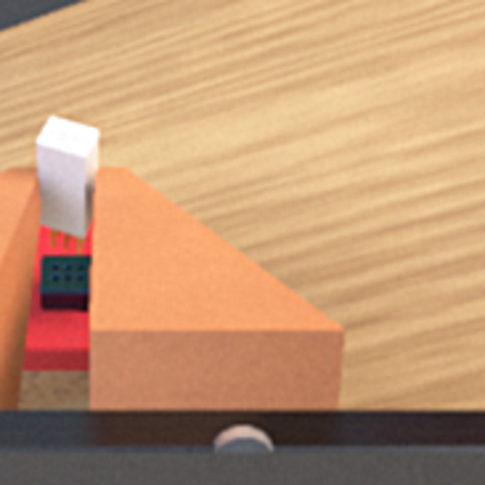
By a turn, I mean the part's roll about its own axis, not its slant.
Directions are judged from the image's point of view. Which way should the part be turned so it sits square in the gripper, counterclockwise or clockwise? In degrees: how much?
20° counterclockwise
